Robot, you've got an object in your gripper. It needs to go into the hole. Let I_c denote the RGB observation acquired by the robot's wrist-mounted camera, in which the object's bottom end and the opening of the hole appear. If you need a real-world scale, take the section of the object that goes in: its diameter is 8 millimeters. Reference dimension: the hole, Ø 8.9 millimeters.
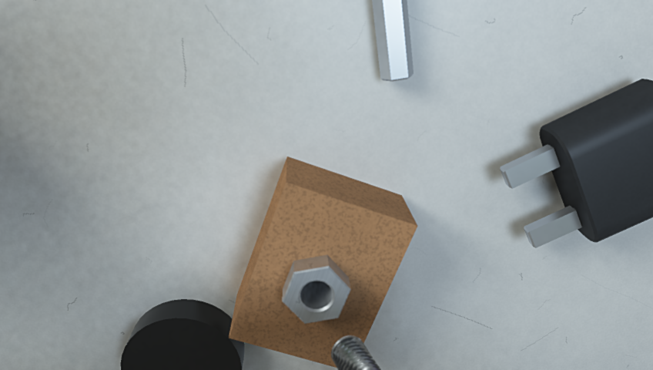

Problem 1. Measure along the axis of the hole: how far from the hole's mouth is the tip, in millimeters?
26.5 mm

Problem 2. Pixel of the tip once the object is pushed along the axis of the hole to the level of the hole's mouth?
[338, 289]

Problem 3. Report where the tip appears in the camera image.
[346, 349]

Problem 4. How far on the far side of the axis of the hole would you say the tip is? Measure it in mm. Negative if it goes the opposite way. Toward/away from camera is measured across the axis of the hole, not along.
-1.3

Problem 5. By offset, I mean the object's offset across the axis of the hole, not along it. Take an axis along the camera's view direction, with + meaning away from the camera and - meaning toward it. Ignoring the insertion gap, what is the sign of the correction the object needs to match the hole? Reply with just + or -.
+

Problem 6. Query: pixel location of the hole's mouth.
[316, 296]

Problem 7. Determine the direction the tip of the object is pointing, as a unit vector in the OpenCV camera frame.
[-0.32, -0.32, 0.89]

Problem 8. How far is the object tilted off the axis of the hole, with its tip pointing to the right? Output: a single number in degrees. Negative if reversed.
-15

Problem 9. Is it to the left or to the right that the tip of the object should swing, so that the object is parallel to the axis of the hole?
Right

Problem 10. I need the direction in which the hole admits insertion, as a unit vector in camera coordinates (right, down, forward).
[-0.05, -0.34, 0.94]
